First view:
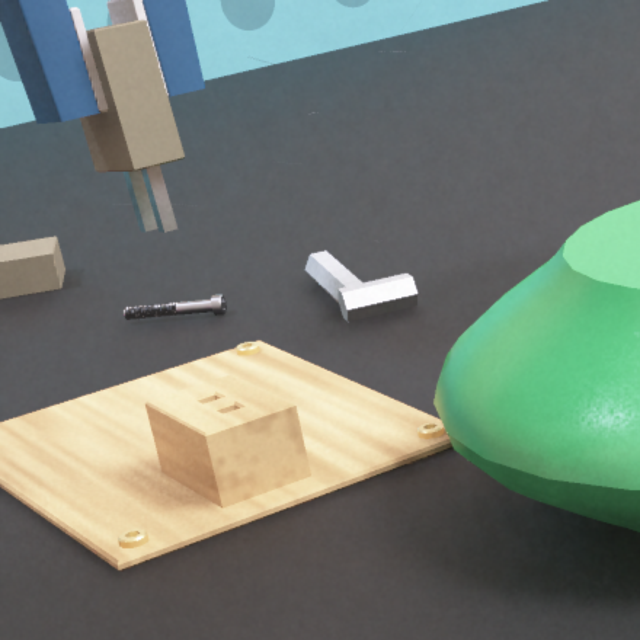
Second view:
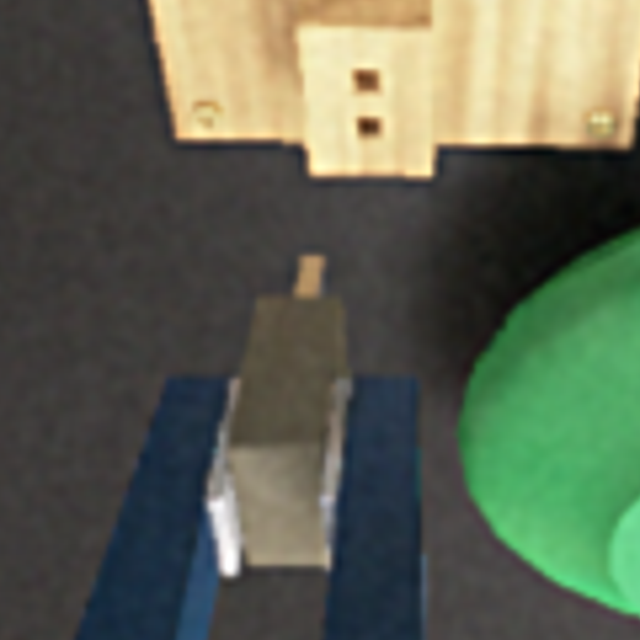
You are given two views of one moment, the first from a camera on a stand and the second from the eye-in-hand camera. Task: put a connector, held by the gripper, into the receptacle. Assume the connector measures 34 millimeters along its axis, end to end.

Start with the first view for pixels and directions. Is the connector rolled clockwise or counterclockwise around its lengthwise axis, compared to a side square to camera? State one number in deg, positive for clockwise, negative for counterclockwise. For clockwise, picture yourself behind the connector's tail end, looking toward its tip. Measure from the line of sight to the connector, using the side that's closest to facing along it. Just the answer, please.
-22
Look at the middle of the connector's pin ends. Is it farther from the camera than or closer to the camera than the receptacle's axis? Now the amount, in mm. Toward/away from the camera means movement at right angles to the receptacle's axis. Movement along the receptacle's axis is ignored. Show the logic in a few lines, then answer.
The first view: tip at [158, 230], receptacle at [219, 402]
The second view: tip at [316, 291], receptacle at [367, 105]
Let g be the gap along the axis, d the offset away from the first view's camera, and s the offset to the right in the first view
s ≈ -3.2 mm
In the first view it looks 30.4 mm out along the axis: 0.95 g + 0.32 d = 30.4
In the second view it looks 22.3 mm out along the axis: 0.63 g - 0.75 d + 0.19 s = 22.3
Solving: g = 33.0 mm, d = -2.9 mm
So: Closer, 2.9 mm
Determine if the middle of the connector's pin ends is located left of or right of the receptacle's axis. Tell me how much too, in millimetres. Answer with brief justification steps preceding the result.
Tip at [158, 230], receptacle at [219, 402]
Gap along the axis ≈ 33.0 mm
Pushed straight in, it lands at [202, 410]
Its miss has a component of 18.4 px left
Scale that way ≈ 5.8 px/mm
Offset = 18.4 / 5.8 = 3.2 mm
So: Left, 3.2 mm
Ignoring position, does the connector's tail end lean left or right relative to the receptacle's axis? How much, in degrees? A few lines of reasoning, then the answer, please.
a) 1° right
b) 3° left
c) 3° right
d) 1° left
Tip at [158, 230]
30 mm back along its center line: [107, 51]
If it were straight, that would be at [116, 51]
The difference has a component of 9.2 px left
At about 6.32 px/mm, that's 9.2 / 6.32 = 1.5 mm
Its tail end leans asin(1.5 / 30) = 3° that way, so its tip points right
So: b
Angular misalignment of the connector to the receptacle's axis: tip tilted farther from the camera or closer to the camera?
Closer
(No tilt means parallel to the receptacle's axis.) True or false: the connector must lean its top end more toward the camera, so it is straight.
True
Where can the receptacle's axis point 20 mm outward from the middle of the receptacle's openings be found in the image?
[194, 295]
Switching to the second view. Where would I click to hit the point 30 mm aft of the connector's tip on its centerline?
[286, 480]
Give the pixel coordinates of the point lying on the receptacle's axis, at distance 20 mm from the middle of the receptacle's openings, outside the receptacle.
[356, 207]
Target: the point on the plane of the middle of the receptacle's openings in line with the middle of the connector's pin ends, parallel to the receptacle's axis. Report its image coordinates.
[339, 112]
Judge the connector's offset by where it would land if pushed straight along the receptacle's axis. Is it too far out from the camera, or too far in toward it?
Too far out from the camera, 1.9 mm.
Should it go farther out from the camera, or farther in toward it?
Farther in toward the camera, 1.9 mm.
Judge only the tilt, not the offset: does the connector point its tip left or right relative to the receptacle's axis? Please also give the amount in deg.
Right, 1°
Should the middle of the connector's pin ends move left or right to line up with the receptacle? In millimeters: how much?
Right, 3.7 mm
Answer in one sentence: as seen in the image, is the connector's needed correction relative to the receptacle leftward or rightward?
Its needed correction is rightward.
